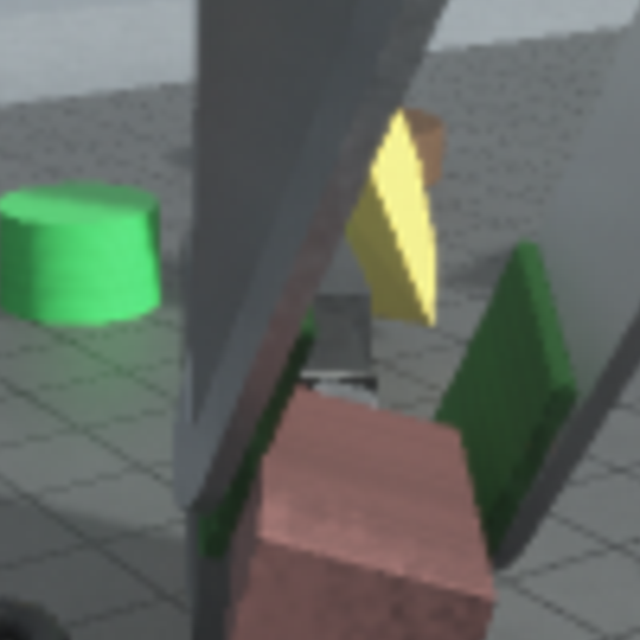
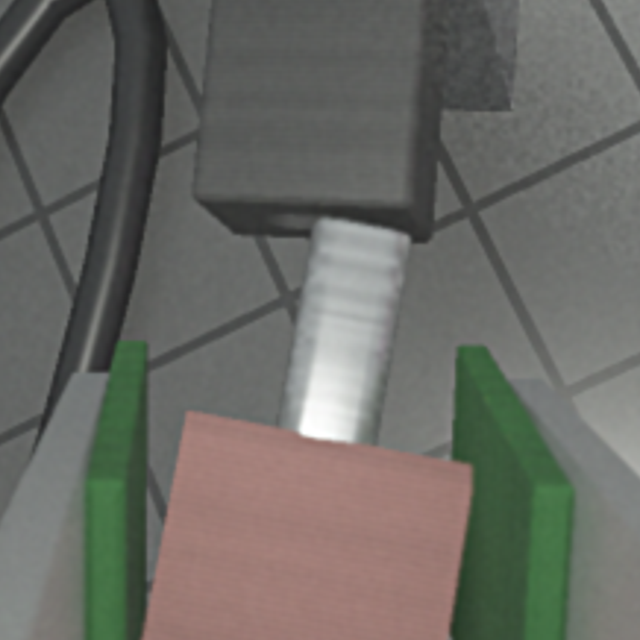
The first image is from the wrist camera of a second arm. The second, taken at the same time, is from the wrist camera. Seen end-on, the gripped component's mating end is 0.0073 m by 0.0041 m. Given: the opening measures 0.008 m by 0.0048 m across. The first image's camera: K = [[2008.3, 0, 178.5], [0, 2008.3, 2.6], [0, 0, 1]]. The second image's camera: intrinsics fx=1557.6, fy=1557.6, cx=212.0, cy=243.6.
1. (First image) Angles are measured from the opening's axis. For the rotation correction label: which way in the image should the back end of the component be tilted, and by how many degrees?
Right, 5°
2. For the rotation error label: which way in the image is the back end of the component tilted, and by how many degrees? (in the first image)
Left, 5°
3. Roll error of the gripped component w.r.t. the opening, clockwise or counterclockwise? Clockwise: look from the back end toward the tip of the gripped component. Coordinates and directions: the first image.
clockwise
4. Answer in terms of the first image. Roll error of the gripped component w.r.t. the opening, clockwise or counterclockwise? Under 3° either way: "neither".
clockwise
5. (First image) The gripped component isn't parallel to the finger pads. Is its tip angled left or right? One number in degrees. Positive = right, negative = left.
10
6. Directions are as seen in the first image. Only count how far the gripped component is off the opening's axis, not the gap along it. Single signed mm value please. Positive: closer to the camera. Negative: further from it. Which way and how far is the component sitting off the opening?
2.4
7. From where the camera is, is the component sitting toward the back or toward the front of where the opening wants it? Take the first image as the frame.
front
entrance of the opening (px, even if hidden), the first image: (301, 431)
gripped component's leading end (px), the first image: (343, 400)
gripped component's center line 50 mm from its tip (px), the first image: (358, 609)
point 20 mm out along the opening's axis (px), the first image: (321, 504)
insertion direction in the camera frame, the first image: [-0.04, -0.15, 0.99]
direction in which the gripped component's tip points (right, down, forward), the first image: [0.06, -0.15, 0.99]
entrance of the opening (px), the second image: (315, 222)
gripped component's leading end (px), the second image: (363, 229)
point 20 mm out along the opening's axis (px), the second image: (292, 488)
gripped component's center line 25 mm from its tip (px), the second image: (301, 575)
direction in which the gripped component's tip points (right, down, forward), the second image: [0.19, -0.97, 0.16]
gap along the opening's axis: 1.2 mm
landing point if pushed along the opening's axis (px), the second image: (364, 213)
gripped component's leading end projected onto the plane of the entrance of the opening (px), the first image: (341, 397)
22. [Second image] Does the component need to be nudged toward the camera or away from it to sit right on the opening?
Away from it
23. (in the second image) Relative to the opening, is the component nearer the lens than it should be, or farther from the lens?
Nearer
